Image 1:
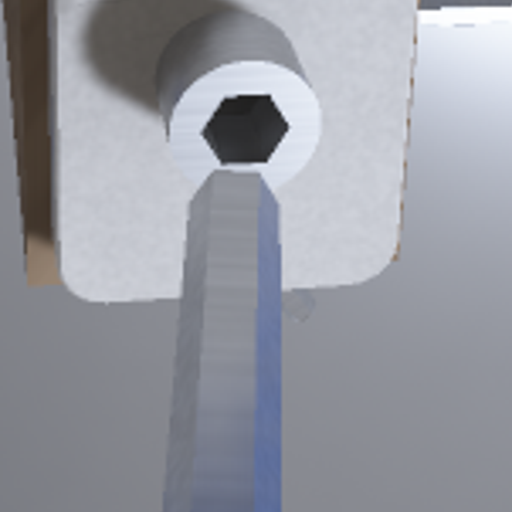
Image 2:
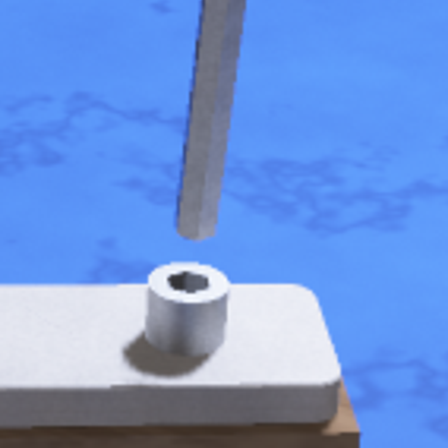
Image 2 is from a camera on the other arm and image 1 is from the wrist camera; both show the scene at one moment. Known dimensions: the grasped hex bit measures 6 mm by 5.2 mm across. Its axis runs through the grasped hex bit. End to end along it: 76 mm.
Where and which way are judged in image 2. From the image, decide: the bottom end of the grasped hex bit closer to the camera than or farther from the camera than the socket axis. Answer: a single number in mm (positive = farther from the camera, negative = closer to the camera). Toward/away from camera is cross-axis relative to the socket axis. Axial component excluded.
-2.3

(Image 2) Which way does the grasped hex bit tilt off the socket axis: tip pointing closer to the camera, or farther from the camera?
farther

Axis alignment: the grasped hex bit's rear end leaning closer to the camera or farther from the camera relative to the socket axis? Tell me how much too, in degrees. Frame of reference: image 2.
11° closer

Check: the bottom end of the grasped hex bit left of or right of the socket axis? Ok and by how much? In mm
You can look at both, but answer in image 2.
0.4 mm right

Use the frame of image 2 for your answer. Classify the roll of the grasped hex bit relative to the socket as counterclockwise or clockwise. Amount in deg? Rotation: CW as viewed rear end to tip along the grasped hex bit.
0°
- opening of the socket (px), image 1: [245, 129]
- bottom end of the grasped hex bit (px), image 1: [234, 201]
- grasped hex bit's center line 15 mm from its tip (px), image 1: [228, 346]
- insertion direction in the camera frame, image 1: [-0.16, -0.39, 0.91]
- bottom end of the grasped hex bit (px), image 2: [194, 229]
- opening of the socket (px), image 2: [188, 282]
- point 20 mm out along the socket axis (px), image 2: [197, 148]
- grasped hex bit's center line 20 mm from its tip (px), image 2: [210, 107]
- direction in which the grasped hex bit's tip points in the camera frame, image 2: [-0.10, 0.85, 0.52]
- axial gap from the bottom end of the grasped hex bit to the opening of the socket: 9.2 mm
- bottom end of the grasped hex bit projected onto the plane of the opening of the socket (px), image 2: [190, 290]
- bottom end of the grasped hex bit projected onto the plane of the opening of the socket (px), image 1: [213, 132]
